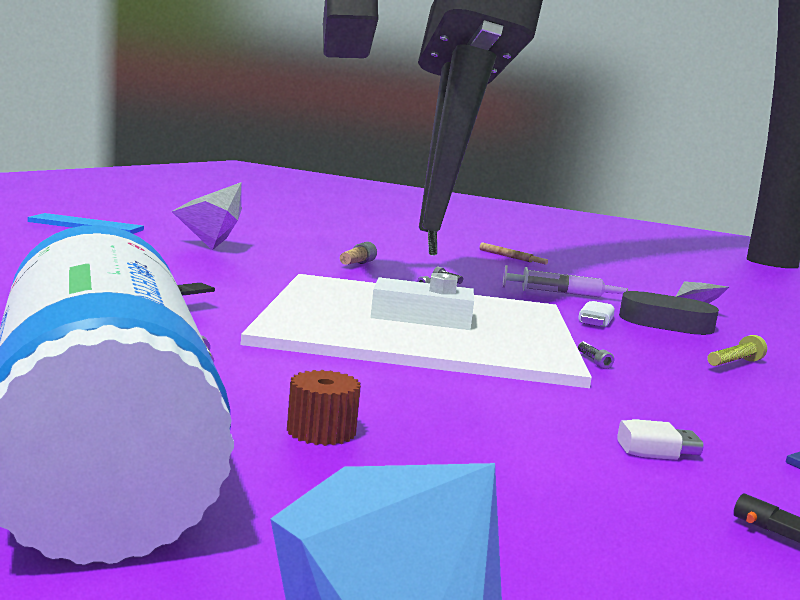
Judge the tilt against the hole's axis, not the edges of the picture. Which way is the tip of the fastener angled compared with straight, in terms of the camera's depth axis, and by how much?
Away from the camera, 19°
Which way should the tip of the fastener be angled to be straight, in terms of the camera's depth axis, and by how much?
Toward the camera, 19°
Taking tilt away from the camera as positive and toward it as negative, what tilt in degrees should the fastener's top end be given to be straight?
+19°
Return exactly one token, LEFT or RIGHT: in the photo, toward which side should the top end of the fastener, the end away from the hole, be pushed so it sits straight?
RIGHT
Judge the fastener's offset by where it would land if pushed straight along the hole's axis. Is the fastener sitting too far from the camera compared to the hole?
Yes
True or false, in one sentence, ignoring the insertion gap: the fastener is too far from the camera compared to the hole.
True, it is too far from the camera.
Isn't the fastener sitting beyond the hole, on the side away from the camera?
Yes
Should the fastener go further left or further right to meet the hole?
right
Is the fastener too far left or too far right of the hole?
left
